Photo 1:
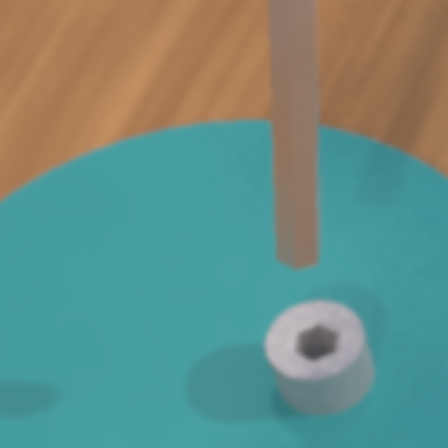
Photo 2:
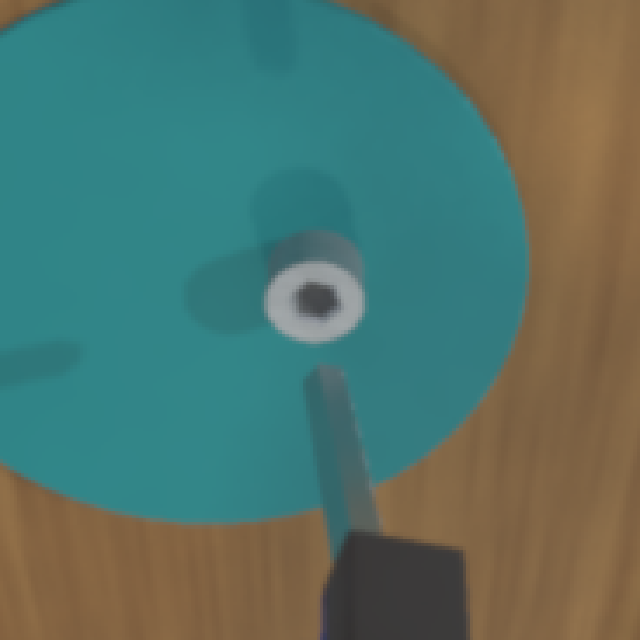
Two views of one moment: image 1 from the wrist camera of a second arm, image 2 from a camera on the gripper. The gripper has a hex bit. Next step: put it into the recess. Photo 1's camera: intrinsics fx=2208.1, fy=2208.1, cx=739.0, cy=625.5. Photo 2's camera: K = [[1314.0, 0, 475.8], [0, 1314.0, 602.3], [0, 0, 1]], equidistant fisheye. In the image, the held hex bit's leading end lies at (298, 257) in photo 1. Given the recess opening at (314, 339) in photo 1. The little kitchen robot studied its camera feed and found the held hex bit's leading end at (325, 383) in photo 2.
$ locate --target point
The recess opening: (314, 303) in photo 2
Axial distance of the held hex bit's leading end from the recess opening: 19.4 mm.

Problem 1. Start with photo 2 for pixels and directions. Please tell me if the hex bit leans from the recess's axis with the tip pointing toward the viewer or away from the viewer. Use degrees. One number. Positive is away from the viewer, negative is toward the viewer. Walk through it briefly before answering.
If it were straight, the hex bit would be seen about 39° from end-on
It's seen about 24° from end-on
Its rear end leans 39 - 24 = 15° toward the viewer, so its tip points away from the viewer
Answer: 15
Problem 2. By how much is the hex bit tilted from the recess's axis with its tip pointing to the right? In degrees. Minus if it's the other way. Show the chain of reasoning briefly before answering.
Tip at (325, 383)
30 mm back along its center line: (345, 484)
If it were straight, that would be at (325, 538)
The difference has a component of 19.7 px to the right
At about 8.34 px/mm, that's 19.7 / 8.34 = 2.4 mm
Its rear end leans asin(2.4 / 30) = 5° that way, so its tip points to the left
Answer: -5
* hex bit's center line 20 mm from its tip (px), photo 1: (296, 139)
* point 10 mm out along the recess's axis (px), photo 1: (301, 297)
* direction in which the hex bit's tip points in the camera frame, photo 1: [-0.12, 0.68, 0.72]
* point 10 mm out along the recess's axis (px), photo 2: (314, 343)
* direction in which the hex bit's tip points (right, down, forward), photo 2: [-0.18, -0.54, 0.82]
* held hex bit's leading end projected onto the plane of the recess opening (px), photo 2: (325, 302)
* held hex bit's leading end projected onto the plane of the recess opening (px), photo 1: (324, 341)
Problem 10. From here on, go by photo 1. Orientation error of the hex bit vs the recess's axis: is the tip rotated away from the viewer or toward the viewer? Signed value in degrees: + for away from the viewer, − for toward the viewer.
-10
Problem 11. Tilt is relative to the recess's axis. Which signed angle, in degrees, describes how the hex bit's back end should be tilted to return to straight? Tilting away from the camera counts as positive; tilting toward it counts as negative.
-10°
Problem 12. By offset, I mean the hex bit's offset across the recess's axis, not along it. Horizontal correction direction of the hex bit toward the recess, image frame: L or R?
L
